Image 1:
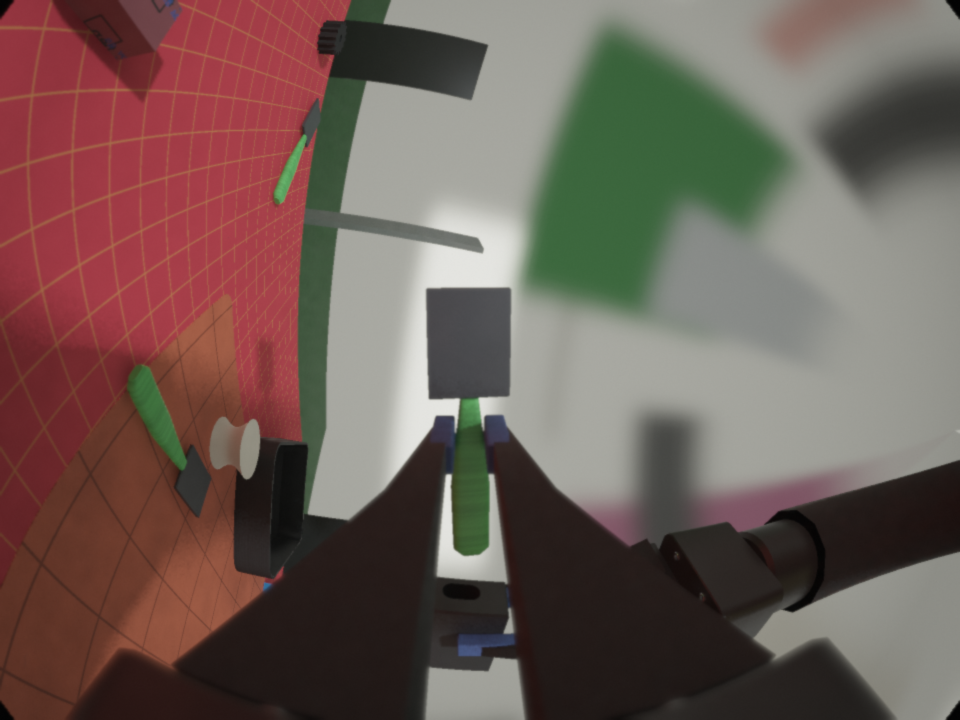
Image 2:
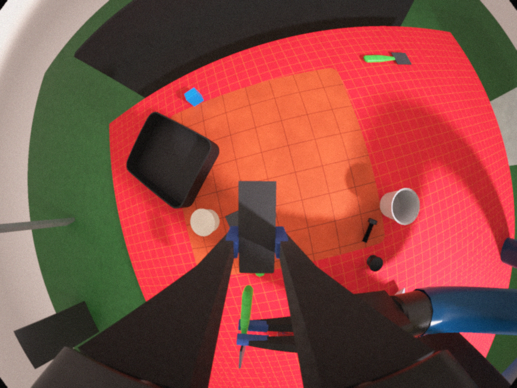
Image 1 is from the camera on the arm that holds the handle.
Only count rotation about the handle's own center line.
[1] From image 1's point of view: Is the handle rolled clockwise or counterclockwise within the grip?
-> counterclockwise
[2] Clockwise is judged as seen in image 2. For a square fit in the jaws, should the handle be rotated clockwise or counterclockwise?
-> counterclockwise
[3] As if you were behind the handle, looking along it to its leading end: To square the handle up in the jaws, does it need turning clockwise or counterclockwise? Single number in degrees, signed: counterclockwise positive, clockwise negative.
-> -8
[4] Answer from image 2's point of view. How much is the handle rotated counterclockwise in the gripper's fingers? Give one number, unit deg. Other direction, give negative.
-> -8
